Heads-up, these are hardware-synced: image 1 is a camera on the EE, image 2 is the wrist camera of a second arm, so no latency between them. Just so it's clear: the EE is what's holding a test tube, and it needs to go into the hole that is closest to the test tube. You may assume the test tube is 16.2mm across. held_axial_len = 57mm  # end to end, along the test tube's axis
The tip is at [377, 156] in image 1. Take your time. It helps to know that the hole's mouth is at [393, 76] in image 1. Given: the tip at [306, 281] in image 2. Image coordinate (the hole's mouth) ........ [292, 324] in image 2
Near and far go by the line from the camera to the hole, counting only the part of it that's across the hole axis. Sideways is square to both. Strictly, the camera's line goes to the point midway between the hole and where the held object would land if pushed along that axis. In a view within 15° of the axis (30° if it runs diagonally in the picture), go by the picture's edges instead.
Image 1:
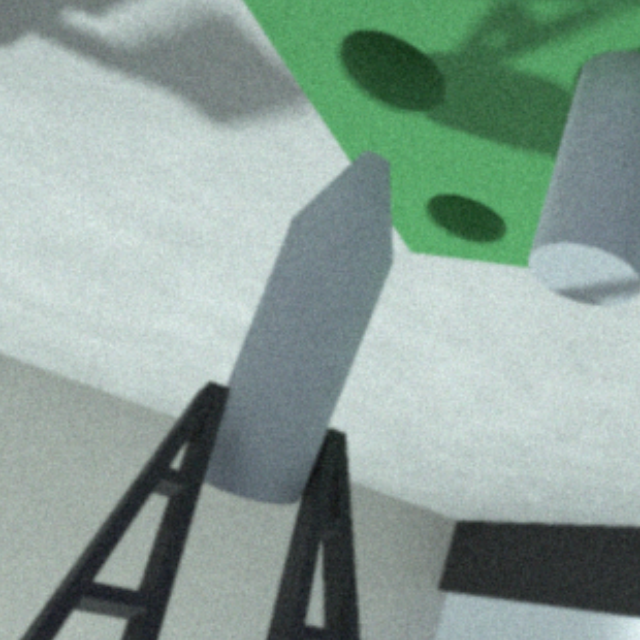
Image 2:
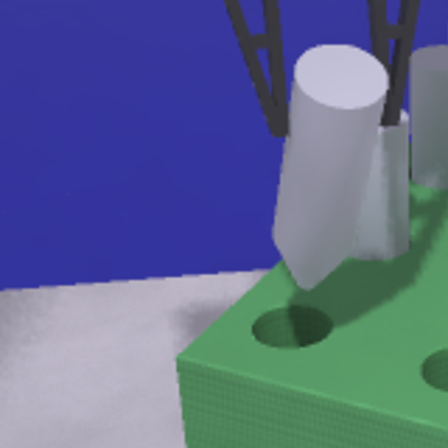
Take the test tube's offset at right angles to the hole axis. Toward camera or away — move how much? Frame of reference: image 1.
4.2 mm toward the camera.
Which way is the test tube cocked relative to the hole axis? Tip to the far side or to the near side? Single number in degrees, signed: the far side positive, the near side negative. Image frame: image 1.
-21.9
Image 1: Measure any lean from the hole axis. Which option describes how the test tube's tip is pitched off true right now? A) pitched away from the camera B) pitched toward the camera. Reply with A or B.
B
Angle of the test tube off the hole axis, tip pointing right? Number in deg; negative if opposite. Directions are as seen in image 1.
0.8
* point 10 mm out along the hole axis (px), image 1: [374, 126]
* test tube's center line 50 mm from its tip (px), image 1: [264, 443]
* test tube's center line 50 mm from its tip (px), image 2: [336, 106]
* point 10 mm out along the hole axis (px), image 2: [289, 284]
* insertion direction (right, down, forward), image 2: [-0.02, 0.87, 0.50]
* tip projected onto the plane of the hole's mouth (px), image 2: [309, 331]
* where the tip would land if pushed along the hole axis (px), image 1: [399, 97]
